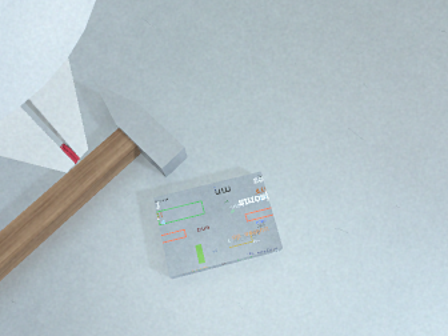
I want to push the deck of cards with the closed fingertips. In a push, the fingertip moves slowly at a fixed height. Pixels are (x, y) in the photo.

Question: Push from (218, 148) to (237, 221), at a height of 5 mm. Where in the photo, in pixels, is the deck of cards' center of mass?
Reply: (217, 224)

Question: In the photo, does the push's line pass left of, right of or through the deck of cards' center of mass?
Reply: Right of it

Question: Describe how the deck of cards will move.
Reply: It slides, and turns clockwise by about 30° (seen from above).
